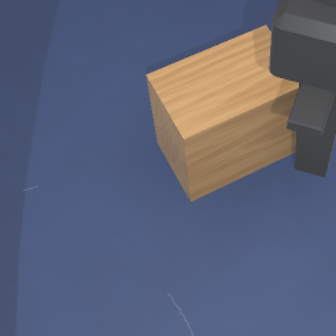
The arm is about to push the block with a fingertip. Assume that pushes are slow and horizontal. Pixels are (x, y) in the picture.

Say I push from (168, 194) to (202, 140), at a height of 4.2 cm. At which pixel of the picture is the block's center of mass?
(227, 115)

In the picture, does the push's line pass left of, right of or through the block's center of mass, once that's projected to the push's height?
Through it

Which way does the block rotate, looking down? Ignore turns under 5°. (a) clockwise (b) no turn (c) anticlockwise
b
